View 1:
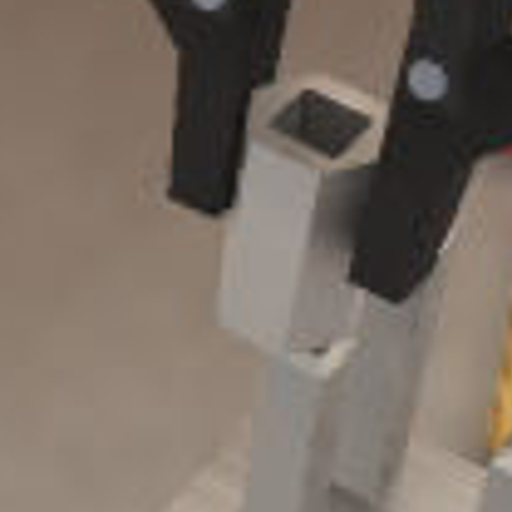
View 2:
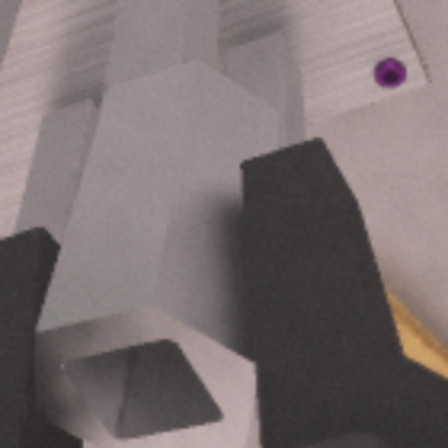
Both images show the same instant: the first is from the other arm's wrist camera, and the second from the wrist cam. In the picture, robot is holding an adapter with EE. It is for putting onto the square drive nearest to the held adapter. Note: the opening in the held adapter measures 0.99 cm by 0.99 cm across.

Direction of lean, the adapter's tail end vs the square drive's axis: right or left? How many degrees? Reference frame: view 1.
2 degrees right
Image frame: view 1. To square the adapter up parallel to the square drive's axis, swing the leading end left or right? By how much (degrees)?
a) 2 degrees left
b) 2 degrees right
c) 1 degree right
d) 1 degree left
b
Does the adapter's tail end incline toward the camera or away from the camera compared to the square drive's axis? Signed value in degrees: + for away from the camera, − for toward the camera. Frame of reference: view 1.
-4
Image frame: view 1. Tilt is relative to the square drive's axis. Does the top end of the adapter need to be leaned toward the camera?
No
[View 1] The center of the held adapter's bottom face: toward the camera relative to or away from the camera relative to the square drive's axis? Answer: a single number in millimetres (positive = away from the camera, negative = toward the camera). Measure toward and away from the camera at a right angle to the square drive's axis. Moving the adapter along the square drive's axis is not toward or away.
0.8
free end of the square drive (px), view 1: (312, 336)
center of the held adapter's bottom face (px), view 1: (282, 307)
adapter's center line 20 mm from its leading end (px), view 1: (306, 193)
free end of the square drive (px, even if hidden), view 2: (157, 135)
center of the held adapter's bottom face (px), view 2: (190, 136)
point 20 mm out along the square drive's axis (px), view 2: (142, 279)
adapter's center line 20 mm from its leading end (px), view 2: (163, 283)
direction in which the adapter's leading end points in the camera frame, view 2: [0.12, -0.55, 0.83]
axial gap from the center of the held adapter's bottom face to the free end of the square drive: 3.5 mm
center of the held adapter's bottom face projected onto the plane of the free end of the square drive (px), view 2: (191, 114)
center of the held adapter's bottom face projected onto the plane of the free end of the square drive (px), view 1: (279, 327)
